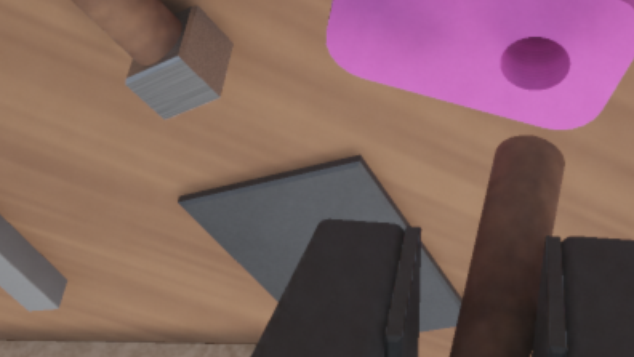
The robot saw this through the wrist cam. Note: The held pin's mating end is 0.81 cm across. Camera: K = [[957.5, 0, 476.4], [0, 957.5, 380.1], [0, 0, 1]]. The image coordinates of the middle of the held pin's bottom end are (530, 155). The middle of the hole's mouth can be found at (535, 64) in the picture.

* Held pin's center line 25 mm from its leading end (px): (493, 339)
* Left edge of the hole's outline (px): (500, 63)
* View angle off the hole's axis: 43°
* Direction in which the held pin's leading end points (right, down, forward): [0.18, -0.87, 0.46]
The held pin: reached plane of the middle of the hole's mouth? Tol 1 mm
No
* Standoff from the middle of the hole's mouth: 13.3 mm
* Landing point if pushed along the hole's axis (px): (534, 71)
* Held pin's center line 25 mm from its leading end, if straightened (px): (522, 342)
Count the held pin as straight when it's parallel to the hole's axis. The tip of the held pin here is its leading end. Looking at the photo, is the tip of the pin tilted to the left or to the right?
To the right.
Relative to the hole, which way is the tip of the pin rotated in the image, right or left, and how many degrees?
Right, 7 degrees
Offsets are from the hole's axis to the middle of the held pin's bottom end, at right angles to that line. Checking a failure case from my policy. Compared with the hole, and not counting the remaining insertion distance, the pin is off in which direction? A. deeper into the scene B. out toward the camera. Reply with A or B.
A
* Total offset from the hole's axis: 1.1 mm
